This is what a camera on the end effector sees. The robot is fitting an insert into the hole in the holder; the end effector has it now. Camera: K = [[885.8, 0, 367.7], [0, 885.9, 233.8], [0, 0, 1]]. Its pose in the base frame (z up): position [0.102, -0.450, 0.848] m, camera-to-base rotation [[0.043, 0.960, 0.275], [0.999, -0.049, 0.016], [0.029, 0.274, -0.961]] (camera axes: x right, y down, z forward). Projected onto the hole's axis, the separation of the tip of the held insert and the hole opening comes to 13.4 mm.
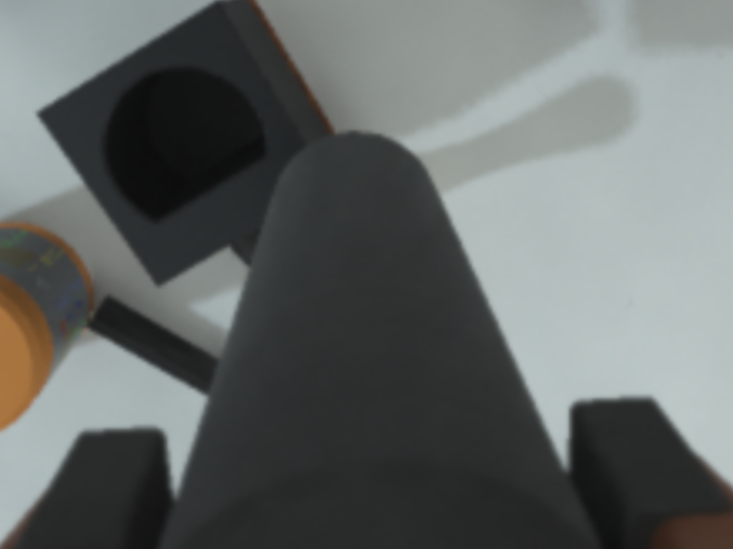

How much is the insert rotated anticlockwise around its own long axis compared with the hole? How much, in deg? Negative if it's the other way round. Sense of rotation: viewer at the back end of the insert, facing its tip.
-27
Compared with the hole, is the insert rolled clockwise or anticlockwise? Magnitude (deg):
clockwise, 27°
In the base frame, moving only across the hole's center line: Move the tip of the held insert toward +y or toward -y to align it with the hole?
-y
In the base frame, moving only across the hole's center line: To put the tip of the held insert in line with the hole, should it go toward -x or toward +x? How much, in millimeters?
-x, 12.6 mm
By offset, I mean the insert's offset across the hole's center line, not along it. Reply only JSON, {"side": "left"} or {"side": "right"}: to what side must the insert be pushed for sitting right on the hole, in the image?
{"side": "left"}
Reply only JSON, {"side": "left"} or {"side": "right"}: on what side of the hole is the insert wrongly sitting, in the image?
{"side": "right"}
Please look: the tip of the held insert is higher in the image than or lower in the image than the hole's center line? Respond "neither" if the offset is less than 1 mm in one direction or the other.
lower
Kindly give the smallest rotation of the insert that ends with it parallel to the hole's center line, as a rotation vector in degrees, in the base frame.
[0, 0, 0]
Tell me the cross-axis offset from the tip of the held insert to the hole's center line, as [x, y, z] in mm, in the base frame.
[-12.6, -36.4, 0.0]
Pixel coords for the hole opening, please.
x=185, y=150
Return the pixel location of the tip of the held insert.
x=355, y=213
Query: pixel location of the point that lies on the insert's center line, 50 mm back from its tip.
x=360, y=294
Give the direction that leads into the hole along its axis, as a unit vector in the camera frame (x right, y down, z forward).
[-0.03, -0.27, 0.96]
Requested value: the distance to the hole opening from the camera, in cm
19.9 cm
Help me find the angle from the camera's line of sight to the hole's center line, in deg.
14°
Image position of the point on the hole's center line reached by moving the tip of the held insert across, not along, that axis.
x=174, y=162
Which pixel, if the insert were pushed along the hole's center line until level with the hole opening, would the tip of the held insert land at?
x=354, y=198
